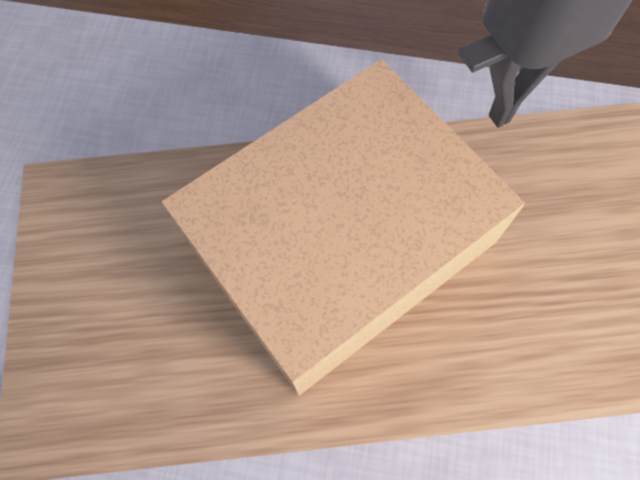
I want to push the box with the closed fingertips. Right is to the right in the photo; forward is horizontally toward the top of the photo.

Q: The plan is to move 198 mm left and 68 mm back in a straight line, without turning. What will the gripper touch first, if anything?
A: The box
